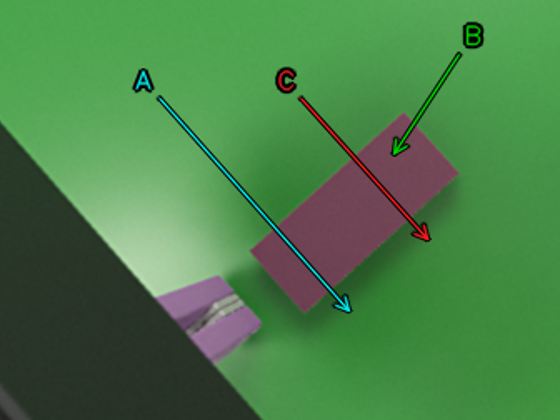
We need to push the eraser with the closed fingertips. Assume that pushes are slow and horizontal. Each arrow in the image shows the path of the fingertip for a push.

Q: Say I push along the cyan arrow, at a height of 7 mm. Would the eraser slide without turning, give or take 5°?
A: No
